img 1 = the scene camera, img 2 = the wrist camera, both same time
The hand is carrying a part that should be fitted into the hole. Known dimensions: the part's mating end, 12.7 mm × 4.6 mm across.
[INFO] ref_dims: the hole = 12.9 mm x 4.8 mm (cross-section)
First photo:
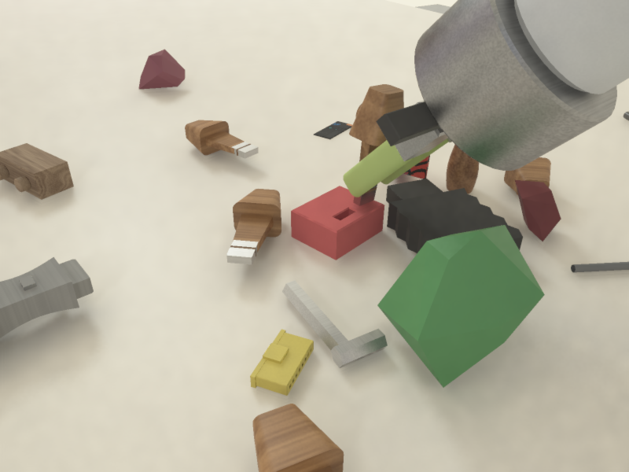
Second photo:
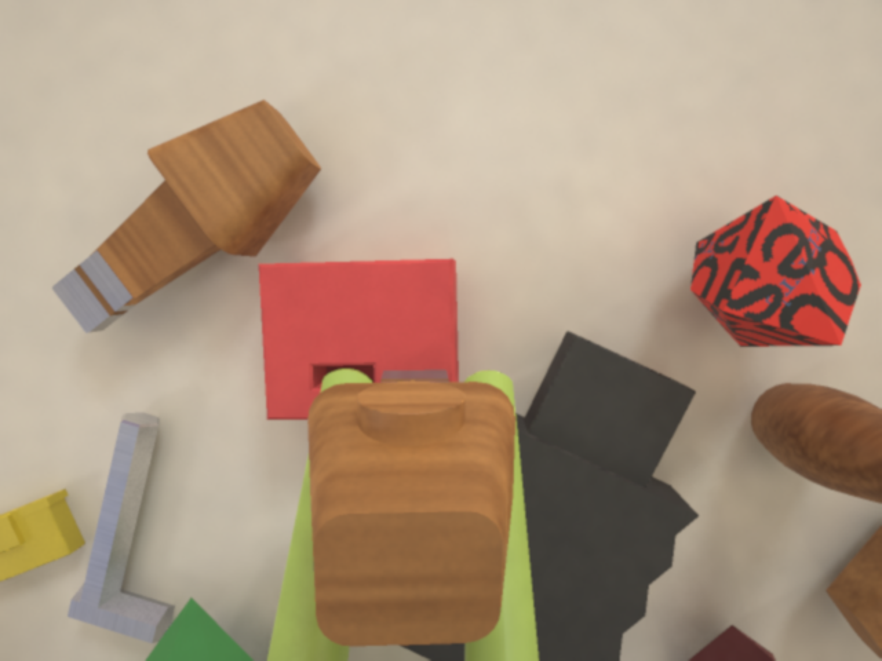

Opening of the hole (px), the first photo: (344, 213)
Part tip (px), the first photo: (363, 201)
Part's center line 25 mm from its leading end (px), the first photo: (372, 159)
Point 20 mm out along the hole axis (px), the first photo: (346, 179)
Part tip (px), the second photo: (415, 380)
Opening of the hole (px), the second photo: (342, 377)
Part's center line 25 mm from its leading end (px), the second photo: (413, 423)
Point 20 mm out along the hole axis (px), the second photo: (312, 399)
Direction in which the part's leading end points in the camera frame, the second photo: [-0.05, -0.16, 0.99]
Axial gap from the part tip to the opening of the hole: 1.3 mm
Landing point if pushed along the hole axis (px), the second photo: (415, 379)
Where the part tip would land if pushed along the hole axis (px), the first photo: (363, 203)
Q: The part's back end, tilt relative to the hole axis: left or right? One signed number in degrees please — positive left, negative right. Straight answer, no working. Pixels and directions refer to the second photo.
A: -6.2
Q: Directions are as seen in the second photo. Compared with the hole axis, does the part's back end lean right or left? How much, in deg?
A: 6.2° right
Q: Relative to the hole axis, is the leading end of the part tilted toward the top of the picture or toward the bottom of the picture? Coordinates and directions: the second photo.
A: Up
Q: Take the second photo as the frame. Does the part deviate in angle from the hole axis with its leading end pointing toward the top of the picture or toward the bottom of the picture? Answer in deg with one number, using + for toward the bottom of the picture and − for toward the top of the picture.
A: -4.2
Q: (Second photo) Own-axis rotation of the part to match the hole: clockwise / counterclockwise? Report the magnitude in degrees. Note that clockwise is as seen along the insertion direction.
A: 1.8° counterclockwise
